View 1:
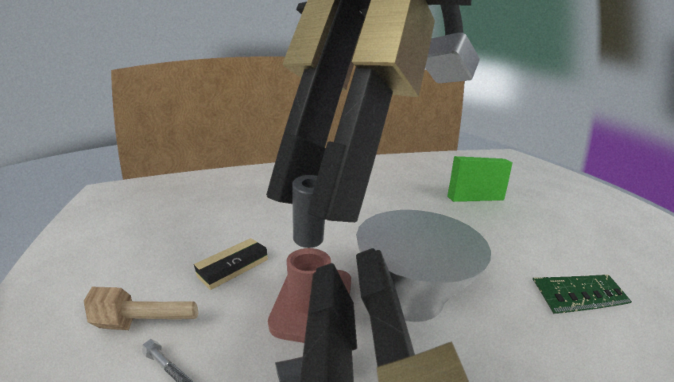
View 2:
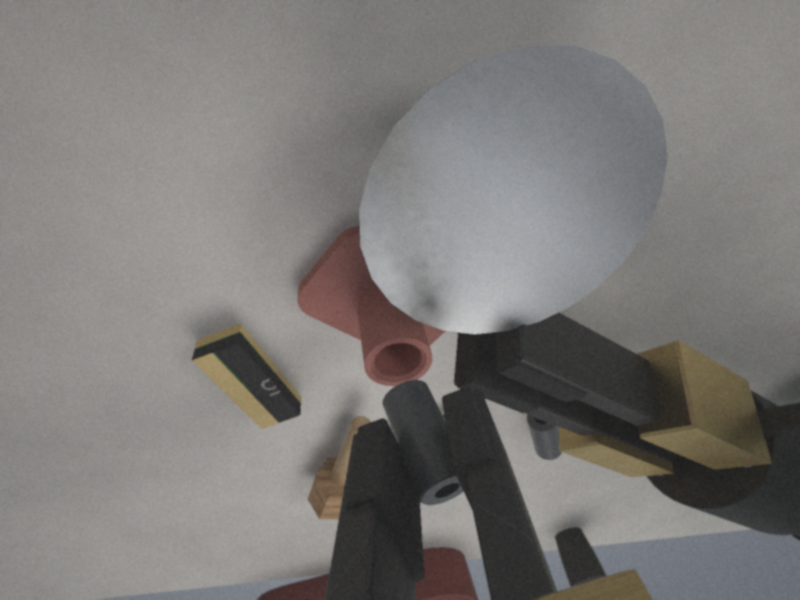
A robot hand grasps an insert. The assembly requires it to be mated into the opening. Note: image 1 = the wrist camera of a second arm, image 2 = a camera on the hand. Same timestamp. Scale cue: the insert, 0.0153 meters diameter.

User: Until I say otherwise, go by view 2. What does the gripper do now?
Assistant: Swing the insert's back end 10° left and 6° towards the camera, pivoting on its tip. Then guide it straight in.
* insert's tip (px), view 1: (308, 237)
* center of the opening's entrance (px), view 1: (308, 260)
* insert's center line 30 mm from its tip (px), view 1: (310, 185)
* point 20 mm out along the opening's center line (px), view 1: (308, 226)
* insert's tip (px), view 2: (405, 396)
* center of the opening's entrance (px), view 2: (398, 363)
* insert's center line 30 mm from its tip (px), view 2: (445, 486)
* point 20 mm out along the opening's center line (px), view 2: (409, 412)
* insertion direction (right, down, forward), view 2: [-0.16, -0.63, 0.76]
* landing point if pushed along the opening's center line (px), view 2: (398, 363)
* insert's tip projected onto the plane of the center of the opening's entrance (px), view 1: (308, 260)
